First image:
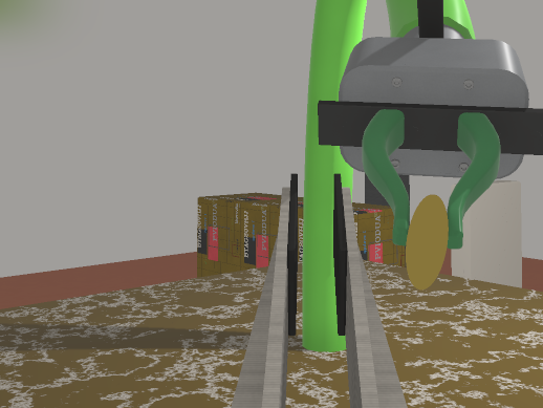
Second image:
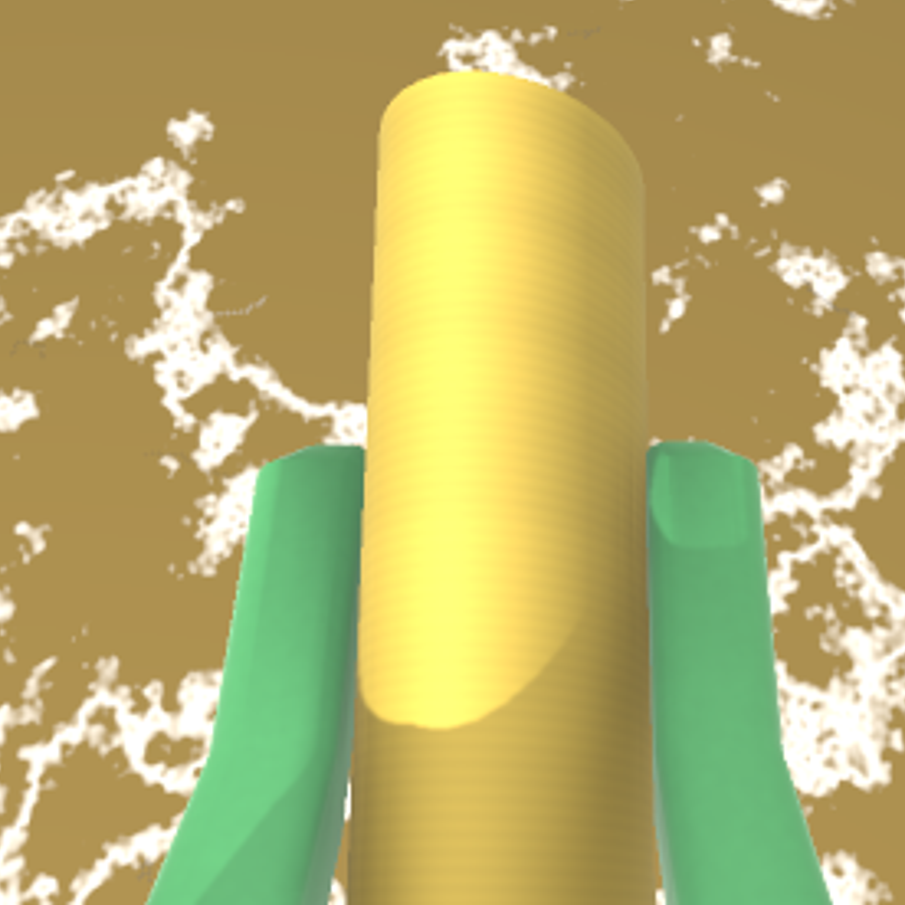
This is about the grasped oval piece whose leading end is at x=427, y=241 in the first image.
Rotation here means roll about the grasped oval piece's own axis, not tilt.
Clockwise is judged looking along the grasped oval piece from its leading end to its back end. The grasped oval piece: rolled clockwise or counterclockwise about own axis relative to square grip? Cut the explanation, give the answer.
clockwise
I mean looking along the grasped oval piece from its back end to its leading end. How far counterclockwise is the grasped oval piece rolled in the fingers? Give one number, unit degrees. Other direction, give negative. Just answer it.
7
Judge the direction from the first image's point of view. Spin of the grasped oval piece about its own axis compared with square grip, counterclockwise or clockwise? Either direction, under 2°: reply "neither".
clockwise
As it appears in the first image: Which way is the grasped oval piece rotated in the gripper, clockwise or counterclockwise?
clockwise
